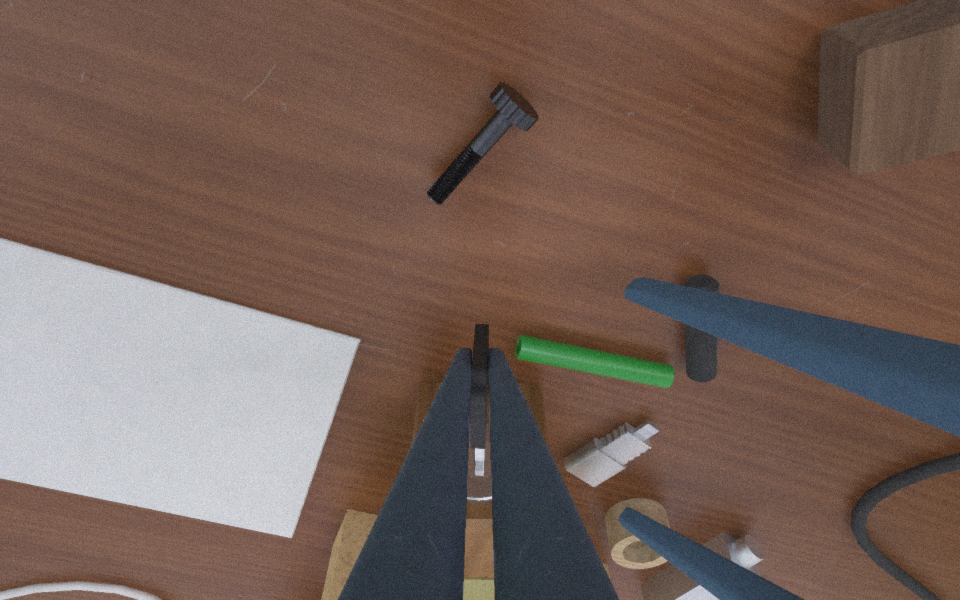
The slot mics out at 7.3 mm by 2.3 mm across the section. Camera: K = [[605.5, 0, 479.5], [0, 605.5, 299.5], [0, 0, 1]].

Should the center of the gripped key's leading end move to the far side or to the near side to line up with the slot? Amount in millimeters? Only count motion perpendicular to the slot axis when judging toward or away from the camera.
Far side, 11.2 mm

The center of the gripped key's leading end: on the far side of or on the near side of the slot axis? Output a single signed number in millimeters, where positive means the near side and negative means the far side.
11.2

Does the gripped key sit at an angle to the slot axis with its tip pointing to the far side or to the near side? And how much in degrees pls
0 deg

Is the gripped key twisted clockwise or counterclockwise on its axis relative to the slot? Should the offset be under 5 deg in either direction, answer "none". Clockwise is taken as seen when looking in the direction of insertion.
none

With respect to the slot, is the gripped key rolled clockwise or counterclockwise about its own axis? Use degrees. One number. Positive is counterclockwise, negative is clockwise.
-3
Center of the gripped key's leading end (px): [479, 472]
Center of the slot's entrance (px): [478, 458]
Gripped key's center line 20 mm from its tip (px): [480, 419]
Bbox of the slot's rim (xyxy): [474, 448, 482, 469]
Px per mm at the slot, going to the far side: 2.9
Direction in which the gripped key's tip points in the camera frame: [0.00, 0.80, 0.59]
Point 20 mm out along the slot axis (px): [478, 408]
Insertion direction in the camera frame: [0.00, 0.80, 0.59]
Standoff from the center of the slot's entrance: 8.4 mm
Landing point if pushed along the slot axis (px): [479, 492]
